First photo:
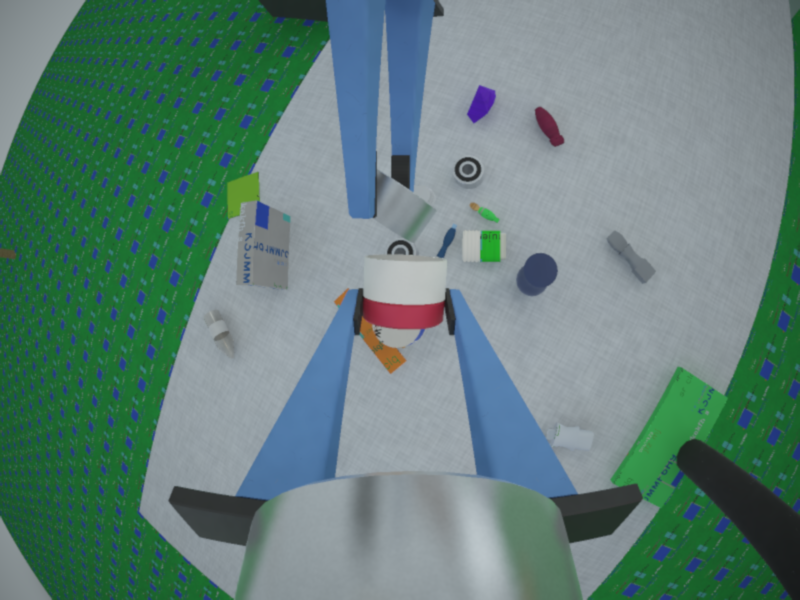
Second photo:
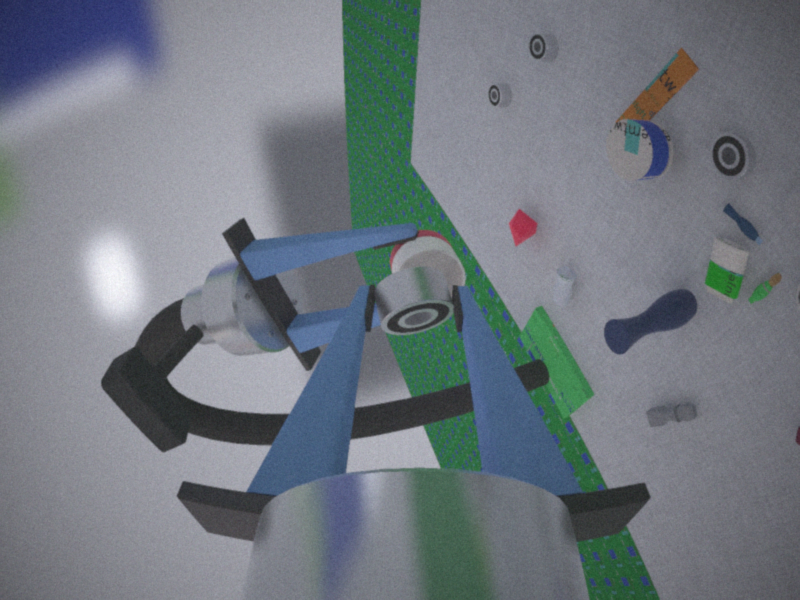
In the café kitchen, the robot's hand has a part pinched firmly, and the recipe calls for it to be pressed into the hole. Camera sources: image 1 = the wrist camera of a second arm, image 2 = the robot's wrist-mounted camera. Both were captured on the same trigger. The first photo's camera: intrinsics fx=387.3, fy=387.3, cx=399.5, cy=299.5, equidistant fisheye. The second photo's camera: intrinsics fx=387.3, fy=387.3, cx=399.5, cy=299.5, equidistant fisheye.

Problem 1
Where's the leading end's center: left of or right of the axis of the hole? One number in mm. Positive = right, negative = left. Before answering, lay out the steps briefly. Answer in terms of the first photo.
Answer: Leading end at (380, 220), hole at (405, 257)
Gap along the axis ≈ 17.5 mm
Pushed straight in, it lands at (379, 258)
Its miss has a component of 26.4 px left
Scale that way ≈ 2.12 px/mm
Offset = 26.4 / 2.12 = 12.5 mm
Final answer: -12.5
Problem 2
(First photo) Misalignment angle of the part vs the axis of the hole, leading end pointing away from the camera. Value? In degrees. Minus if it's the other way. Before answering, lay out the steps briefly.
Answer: If it were straight, the part would be seen about 91° from end-on
It's seen about 86° from end-on
Its rear end leans 91 - 86 = 5° closer to the camera, so its leading end points farther from the camera
Final answer: 5
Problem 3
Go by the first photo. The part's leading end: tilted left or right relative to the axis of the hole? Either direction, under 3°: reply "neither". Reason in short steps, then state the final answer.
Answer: Leading end at (380, 220)
10 mm back along its center line: (393, 202)
If it were straight, that would be at (381, 198)
The difference has a component of 11.6 px right
At about 2.21 px/mm, that's 11.6 / 2.21 = 5.2 mm
Its rear end leans asin(5.2 / 10) = 31° that way, so its leading end points left
Final answer: Left
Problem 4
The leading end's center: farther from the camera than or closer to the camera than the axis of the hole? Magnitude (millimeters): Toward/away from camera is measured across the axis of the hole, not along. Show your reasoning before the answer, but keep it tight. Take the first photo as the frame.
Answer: The first photo: leading end at (380, 220), hole at (405, 257)
The second photo: leading end at (409, 287), hole at (430, 282)
Let g be the gap along the axis, d the offset away from the first photo's camera, and s the offset to the right in the first photo
s ≈ -12.4 mm
In the first photo it looks 16.5 mm out along the axis: 1.0 g + 0.08 d = 16.5
In the second photo it looks -10.9 mm across the axis (right is positive): 1.0 d + 0.01 s = -10.9
Solving: g = 17.4 mm, d = -10.8 mm
Final answer: Closer, 10.8 mm
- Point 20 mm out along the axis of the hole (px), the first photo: (407, 216)
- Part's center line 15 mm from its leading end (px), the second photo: (416, 313)
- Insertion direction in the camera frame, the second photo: [-0.12, -0.52, 0.85]
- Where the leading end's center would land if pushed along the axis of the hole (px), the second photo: (405, 271)
